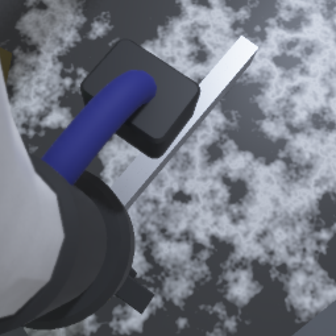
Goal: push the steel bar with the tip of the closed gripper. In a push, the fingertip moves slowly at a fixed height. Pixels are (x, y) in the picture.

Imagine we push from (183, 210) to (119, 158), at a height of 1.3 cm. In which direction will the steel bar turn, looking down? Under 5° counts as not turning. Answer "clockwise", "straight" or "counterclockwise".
clockwise
